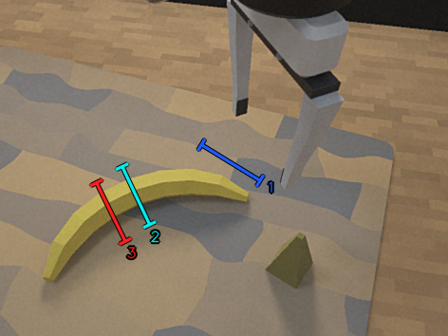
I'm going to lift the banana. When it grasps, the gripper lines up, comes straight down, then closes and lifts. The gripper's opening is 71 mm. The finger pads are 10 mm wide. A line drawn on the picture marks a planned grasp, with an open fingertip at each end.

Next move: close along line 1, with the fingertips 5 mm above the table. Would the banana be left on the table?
Yes
